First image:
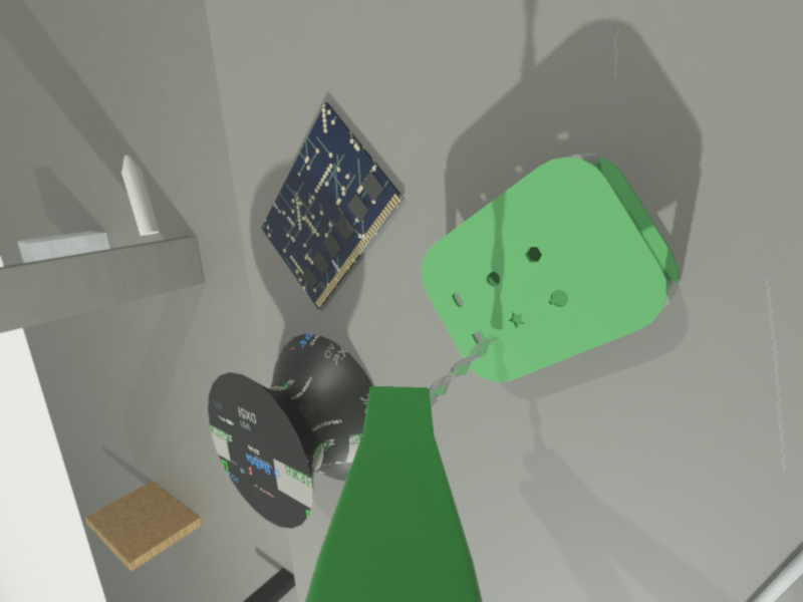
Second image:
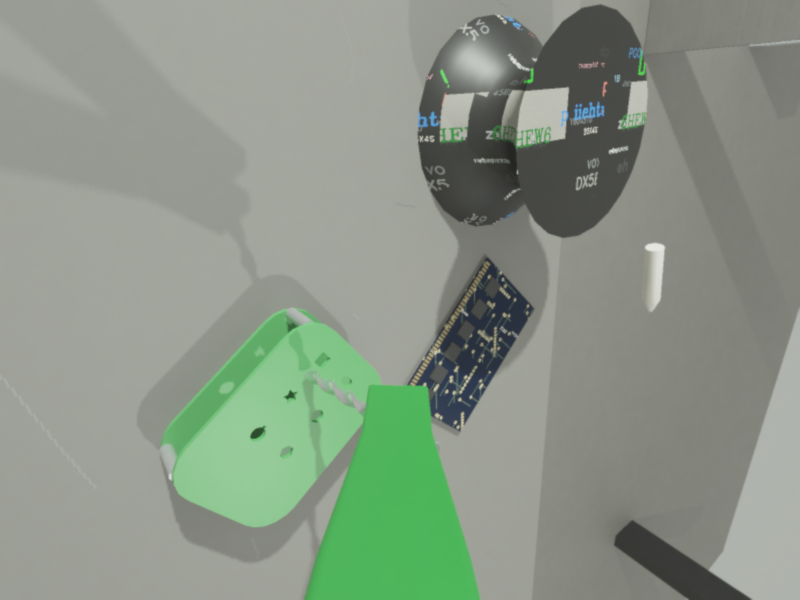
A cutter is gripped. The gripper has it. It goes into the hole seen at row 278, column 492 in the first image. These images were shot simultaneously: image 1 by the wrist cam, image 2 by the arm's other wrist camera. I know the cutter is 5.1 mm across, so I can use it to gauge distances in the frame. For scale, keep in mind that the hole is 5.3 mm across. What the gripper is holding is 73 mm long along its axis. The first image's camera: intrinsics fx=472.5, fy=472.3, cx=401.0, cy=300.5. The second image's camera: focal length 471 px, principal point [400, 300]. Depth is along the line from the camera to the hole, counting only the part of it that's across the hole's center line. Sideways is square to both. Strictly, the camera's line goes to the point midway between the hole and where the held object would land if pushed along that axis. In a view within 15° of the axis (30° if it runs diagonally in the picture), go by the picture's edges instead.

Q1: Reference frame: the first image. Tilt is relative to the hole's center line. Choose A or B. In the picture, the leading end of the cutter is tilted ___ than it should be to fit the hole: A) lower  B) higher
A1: B
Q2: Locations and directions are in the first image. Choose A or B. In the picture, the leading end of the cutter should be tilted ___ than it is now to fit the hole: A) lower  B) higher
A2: A
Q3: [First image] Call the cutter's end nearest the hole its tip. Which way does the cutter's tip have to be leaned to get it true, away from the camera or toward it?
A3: Away
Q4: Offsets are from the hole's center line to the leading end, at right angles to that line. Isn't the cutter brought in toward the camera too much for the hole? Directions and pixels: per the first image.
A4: No
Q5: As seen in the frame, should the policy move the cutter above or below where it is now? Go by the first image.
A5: Above
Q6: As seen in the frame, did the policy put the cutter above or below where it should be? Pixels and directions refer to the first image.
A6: Below
